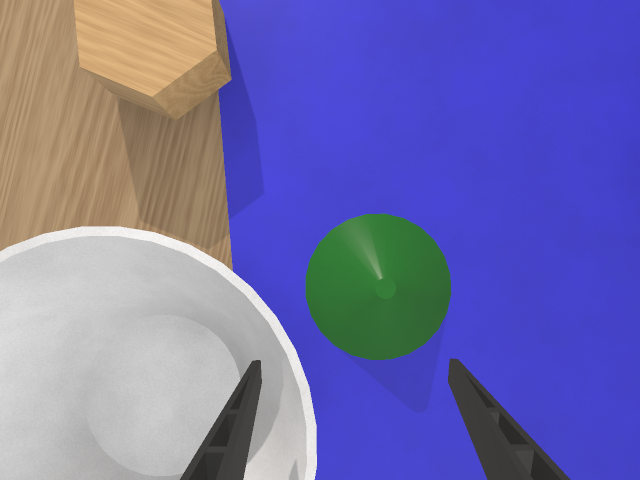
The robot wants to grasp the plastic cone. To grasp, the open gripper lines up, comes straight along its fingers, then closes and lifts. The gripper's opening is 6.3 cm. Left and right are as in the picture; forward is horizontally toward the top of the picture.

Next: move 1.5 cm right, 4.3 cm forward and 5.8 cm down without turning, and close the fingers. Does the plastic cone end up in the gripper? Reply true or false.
false
